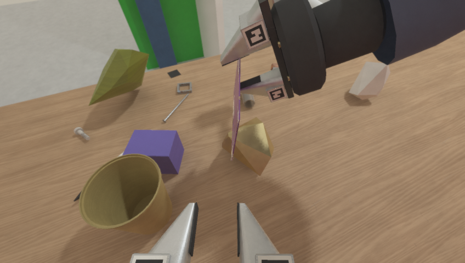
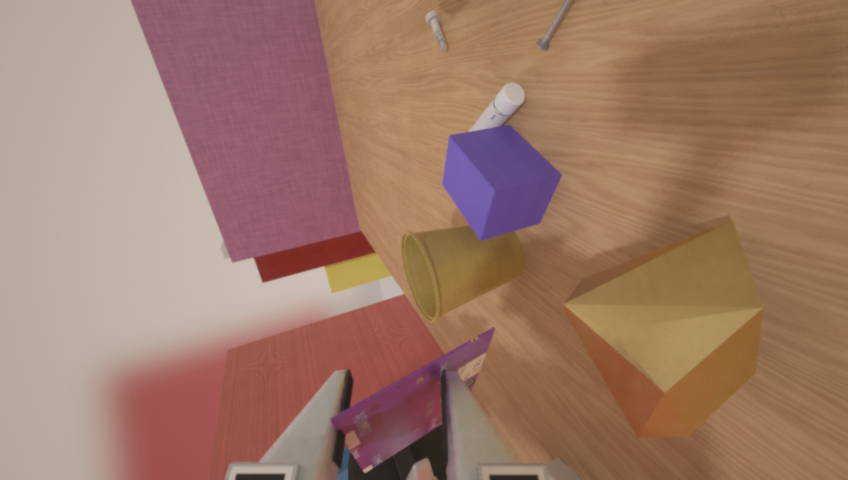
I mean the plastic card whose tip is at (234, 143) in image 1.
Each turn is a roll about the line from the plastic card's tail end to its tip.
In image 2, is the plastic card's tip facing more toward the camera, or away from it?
Away
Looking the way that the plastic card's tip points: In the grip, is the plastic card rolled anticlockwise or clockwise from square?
Anticlockwise
